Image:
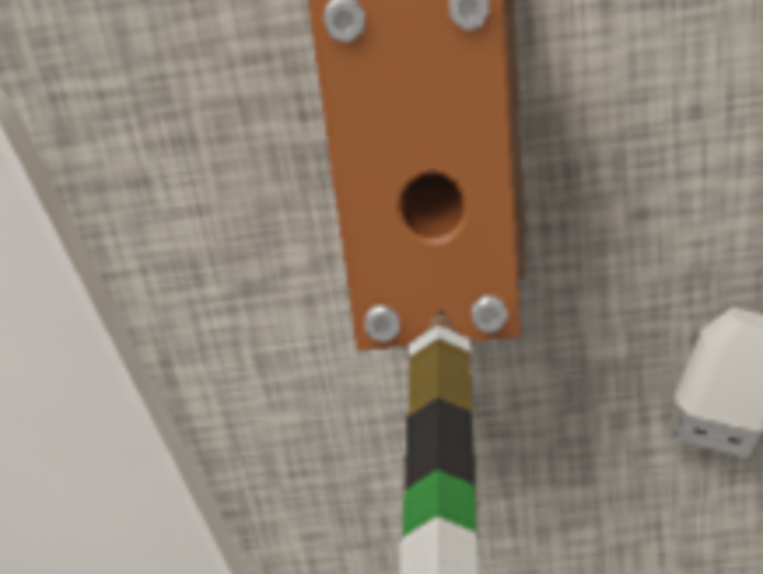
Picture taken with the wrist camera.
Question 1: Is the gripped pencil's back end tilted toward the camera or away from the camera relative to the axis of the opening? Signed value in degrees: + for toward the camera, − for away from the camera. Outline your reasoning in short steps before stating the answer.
If it were straight, the gripped pencil would be seen about 23° from end-on
It's seen about 23° from end-on
Its back end leans 23 - 23 = 0°
So: 0
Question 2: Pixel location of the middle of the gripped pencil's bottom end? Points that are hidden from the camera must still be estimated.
(441, 312)
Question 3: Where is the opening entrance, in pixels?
(432, 208)
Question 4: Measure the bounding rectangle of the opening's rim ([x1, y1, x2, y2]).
[400, 175, 463, 240]
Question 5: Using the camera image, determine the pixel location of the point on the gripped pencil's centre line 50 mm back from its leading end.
(441, 485)
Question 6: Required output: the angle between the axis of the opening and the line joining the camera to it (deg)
19°
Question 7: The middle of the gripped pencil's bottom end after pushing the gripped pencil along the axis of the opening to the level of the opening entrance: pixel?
(441, 214)
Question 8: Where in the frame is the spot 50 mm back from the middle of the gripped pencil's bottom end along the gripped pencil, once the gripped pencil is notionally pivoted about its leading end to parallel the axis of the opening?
(441, 485)
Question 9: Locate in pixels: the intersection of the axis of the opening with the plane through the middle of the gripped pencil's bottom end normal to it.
(431, 306)
